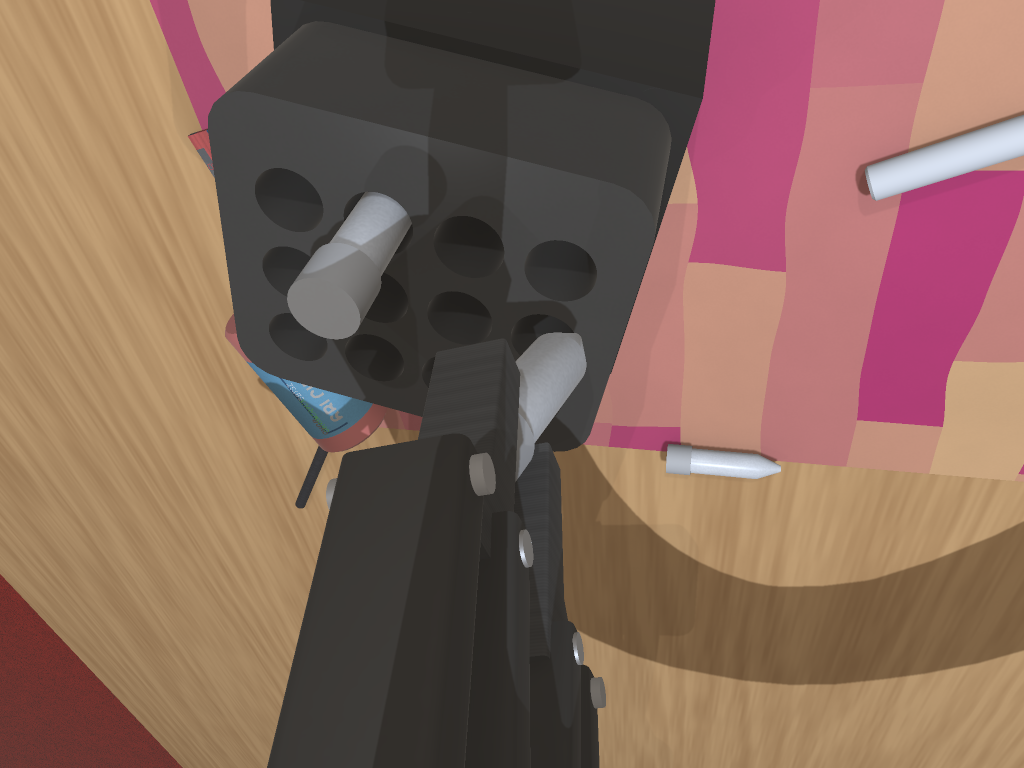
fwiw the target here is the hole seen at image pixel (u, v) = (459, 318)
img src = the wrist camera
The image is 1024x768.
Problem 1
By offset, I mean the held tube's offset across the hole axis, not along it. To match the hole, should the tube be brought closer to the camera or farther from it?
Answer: Farther

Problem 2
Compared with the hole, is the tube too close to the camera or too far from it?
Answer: Too close

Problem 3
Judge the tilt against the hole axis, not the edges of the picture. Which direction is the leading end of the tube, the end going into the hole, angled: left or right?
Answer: right

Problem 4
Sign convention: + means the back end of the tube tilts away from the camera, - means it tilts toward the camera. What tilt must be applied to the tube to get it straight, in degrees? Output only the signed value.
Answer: +12

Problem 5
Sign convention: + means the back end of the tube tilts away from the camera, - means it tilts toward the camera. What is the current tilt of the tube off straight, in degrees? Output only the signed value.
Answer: -12

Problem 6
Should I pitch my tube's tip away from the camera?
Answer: No.

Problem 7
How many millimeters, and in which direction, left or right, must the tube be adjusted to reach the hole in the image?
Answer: 25.3 mm, left

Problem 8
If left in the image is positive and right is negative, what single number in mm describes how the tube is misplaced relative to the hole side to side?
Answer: -25.3 mm
